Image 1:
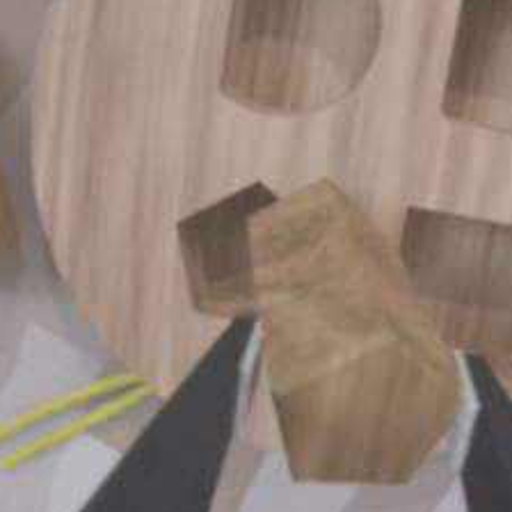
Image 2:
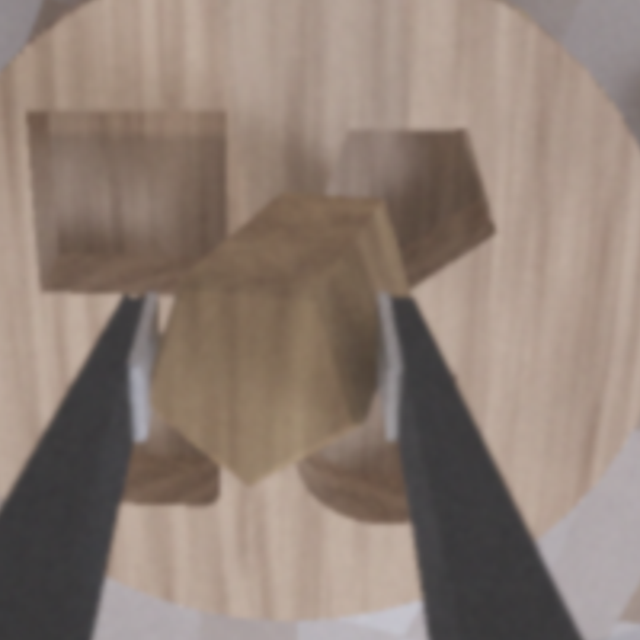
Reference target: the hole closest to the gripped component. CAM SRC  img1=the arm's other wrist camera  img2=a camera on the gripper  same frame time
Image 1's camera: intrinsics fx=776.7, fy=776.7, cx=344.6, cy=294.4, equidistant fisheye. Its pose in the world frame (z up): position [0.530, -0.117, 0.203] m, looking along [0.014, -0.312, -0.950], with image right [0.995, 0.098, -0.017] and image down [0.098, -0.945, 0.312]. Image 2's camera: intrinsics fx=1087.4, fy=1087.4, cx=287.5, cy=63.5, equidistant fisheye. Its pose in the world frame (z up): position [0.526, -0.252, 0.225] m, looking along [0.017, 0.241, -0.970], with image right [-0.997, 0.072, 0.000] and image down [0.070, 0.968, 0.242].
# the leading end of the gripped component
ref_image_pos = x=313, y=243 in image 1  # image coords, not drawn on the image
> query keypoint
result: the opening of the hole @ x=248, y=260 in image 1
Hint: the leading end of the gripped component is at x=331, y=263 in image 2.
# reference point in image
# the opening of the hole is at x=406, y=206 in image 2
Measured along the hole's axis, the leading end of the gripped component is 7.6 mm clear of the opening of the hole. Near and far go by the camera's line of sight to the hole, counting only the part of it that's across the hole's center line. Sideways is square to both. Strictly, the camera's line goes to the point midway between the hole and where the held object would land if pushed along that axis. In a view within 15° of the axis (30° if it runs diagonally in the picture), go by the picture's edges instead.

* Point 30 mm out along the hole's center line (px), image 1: x=228, y=299
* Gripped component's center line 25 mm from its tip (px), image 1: x=329, y=296
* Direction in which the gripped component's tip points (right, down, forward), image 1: [-0.16, -0.49, 0.86]
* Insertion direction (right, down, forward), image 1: [0.02, -0.31, 0.95]
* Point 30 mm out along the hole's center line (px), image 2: x=423, y=268
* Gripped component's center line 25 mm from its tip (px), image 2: x=306, y=298
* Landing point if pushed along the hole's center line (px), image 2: x=329, y=247
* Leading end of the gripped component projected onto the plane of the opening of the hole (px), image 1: x=315, y=235

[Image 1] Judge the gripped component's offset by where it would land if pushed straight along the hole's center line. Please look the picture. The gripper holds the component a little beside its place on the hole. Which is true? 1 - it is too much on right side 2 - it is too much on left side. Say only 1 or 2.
1

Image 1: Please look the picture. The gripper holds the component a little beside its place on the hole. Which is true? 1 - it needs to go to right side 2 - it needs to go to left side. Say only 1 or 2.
2

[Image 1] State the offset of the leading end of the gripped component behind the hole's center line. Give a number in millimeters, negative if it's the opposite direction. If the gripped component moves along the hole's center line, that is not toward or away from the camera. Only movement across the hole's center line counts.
-11.8

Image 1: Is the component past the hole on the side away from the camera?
No

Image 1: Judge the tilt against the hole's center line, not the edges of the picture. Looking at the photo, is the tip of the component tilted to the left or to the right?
To the left.

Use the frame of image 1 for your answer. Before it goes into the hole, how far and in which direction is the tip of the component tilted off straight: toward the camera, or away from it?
7° toward the camera

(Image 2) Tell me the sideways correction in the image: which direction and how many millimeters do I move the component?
Right, 16.6 mm

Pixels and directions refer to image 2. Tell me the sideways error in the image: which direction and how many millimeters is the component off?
Left, 16.6 mm

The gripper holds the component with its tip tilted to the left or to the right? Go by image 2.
The tip is tilted to the right.
